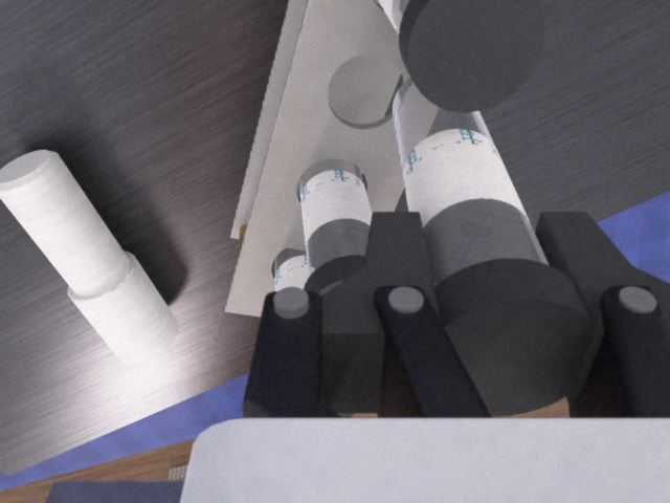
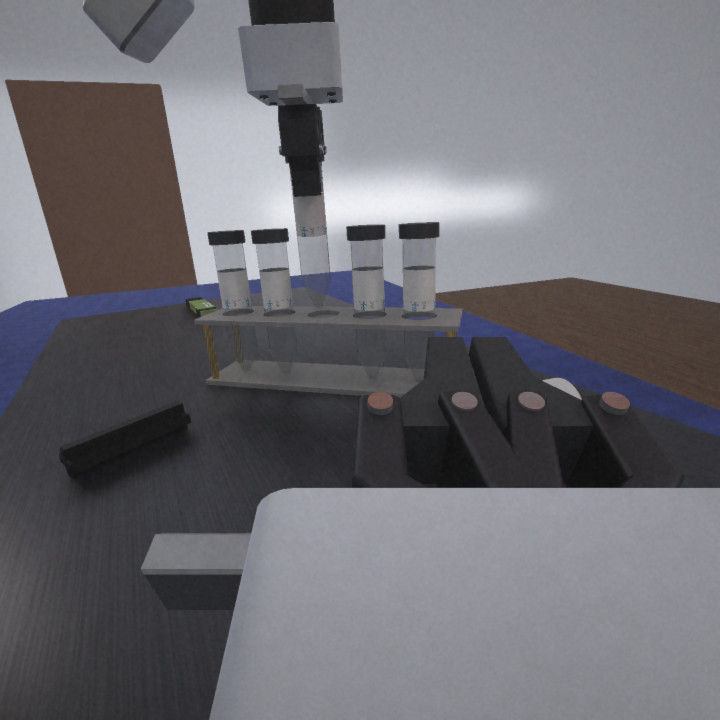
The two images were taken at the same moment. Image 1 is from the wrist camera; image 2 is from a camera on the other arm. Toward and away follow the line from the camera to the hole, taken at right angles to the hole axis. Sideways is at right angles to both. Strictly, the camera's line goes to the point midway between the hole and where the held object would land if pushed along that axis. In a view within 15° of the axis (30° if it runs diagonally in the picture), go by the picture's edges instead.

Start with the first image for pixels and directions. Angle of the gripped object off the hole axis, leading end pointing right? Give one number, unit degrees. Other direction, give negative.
6
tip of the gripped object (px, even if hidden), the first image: (423, 80)
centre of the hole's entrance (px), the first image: (366, 93)
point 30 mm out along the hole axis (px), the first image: (384, 142)
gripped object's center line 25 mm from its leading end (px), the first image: (435, 119)
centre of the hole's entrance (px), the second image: (323, 314)
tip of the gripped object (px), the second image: (318, 306)
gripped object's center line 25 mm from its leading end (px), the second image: (315, 272)
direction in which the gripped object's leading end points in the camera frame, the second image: [0.04, 0.90, 0.44]
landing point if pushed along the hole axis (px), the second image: (319, 309)
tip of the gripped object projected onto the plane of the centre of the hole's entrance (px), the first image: (422, 77)
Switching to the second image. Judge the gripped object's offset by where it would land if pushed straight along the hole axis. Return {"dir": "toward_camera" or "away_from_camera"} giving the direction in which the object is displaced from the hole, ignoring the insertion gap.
{"dir": "away_from_camera"}
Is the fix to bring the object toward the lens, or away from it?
Toward the lens, 16.1 mm.
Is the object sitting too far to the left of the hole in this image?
Yes
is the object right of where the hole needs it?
no
